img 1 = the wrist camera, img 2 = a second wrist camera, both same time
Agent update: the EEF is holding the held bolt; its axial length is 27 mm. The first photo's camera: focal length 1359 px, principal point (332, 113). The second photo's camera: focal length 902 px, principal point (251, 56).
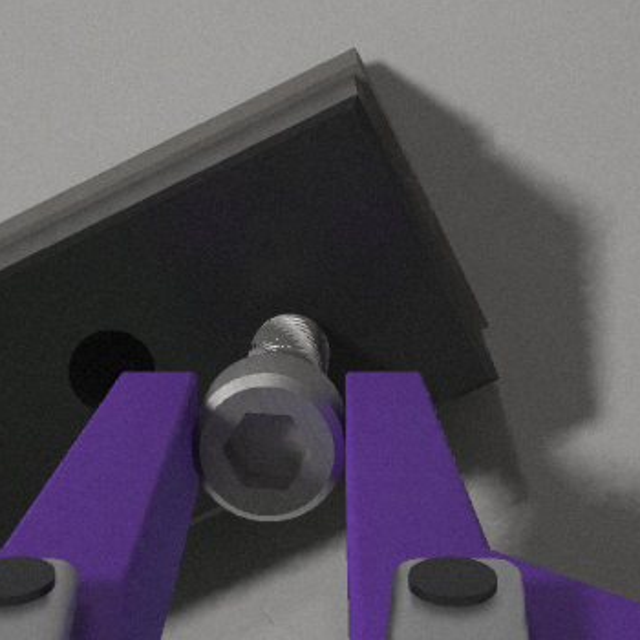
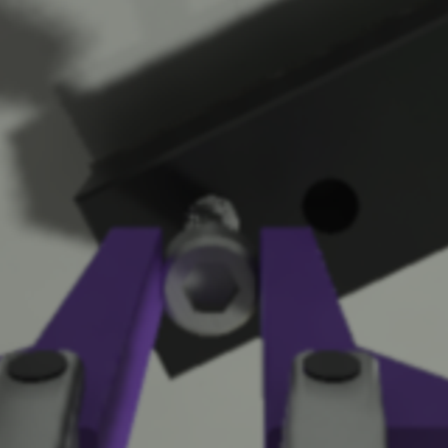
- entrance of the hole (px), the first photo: (112, 372)
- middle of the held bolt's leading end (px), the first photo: (291, 350)
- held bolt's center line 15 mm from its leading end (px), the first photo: (278, 401)
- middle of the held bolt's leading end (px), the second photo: (211, 221)
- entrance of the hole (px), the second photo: (330, 206)
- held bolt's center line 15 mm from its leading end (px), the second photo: (210, 255)
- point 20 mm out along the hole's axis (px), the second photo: (344, 250)
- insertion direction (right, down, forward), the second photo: [0.00, -0.11, 0.99]
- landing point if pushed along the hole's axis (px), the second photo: (211, 221)
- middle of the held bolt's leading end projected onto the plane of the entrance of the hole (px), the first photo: (291, 349)
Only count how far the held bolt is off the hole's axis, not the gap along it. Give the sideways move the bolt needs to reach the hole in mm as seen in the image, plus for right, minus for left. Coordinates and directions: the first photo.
-16.4 mm
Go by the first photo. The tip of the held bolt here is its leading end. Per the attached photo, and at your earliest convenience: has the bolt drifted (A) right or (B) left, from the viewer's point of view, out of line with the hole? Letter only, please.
A
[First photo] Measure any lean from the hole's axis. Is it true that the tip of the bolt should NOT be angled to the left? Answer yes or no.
no
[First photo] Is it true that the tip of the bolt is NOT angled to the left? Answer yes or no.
yes
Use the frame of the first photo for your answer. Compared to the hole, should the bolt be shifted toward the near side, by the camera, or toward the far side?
Toward the far side, 7.5 mm.
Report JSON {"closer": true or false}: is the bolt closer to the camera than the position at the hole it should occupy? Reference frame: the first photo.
{"closer": true}
